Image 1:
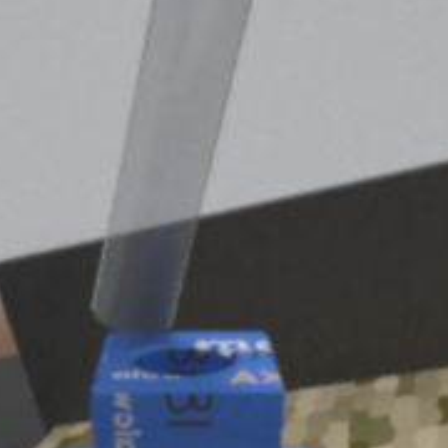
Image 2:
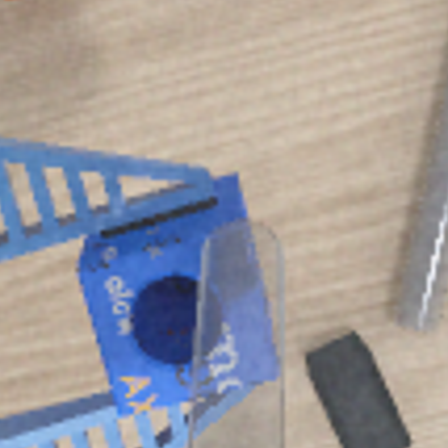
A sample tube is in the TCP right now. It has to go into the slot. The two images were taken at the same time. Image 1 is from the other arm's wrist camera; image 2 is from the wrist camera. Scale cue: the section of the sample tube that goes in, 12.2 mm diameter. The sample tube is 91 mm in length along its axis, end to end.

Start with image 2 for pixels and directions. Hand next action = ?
Swing the sample tube's back end 15° toward the top of the picture, pivoting on its tip. Move the sample tube 9.7 mm to the left and 10.8 mm toward the bottom of the picture. Then guide it straight in.
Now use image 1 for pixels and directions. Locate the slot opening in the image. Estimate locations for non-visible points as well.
(183, 357)
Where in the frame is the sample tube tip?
(130, 321)
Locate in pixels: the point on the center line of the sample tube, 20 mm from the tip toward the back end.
(160, 190)
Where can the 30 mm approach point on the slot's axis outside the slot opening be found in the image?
(181, 127)
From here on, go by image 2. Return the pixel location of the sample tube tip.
(242, 255)
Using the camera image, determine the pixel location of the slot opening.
(176, 322)
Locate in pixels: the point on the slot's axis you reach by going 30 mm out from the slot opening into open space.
(173, 383)
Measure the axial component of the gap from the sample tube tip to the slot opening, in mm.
1.9
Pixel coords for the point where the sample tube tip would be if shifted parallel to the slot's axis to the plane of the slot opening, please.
(242, 252)
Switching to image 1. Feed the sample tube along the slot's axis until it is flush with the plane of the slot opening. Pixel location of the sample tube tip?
(131, 333)
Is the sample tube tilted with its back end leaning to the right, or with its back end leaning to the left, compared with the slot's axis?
right
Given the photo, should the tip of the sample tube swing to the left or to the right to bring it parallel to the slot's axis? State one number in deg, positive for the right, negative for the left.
14
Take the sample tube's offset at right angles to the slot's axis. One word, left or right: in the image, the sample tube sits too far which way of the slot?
left
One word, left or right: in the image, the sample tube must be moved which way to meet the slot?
right
